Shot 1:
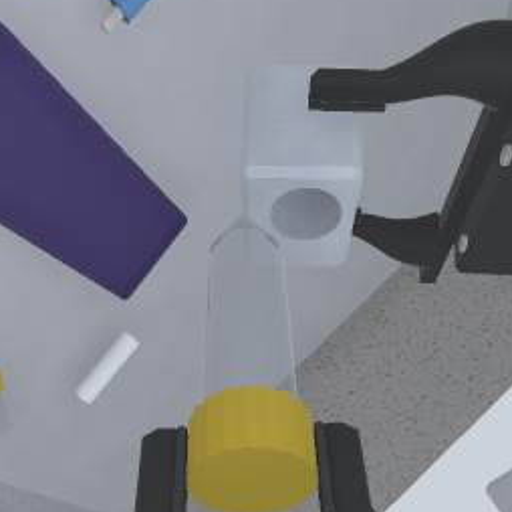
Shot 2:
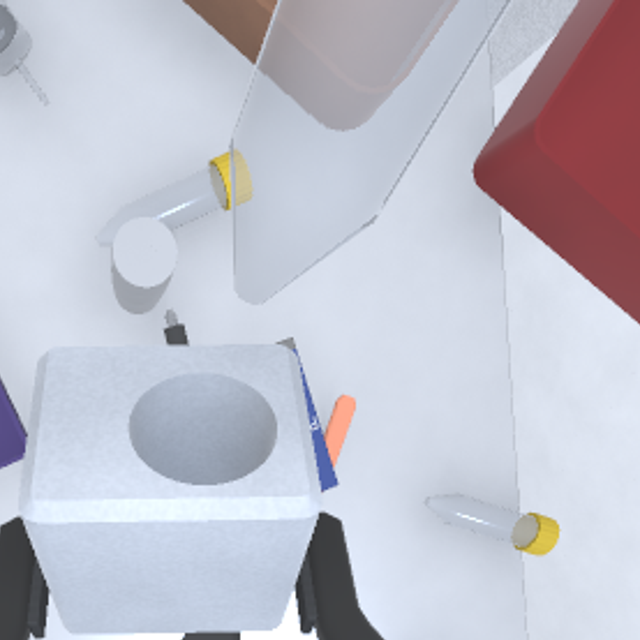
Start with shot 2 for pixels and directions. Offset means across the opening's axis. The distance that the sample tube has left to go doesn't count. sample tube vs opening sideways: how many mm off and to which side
5 mm, right
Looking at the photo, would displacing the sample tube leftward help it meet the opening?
Yes
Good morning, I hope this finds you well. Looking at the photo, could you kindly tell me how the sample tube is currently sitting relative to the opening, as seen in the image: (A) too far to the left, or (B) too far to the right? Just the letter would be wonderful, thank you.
B
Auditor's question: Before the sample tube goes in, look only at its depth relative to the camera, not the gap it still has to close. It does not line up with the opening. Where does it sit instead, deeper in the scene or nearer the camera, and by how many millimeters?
Deeper in the scene, 17 mm
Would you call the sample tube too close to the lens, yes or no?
No
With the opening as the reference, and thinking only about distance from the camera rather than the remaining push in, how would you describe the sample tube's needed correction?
Closer to the camera
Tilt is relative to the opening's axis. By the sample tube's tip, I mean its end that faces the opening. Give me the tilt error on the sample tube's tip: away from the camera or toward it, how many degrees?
Away from the camera, 2.2°
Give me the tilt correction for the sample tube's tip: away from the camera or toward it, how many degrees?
Toward the camera, 2.2°
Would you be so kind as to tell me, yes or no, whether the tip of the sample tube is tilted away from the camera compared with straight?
Yes
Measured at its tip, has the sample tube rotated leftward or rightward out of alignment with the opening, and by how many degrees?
Leftward, 16.6°
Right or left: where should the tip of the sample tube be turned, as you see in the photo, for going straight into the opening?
right
